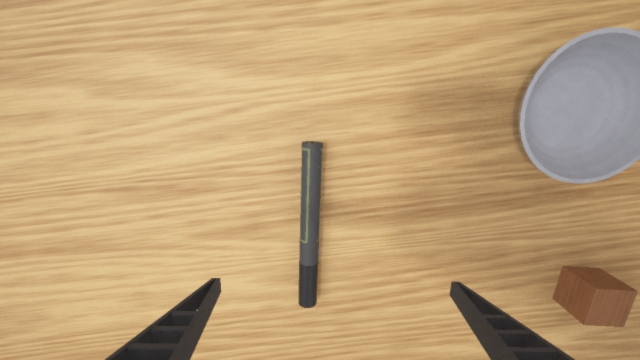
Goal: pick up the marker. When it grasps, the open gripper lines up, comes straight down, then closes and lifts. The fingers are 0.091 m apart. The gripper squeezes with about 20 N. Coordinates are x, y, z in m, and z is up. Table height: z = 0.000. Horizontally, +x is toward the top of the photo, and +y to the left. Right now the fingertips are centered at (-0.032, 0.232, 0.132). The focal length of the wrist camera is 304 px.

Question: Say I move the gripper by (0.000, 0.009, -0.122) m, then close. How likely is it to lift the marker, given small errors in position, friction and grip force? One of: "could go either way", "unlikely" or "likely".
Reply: could go either way
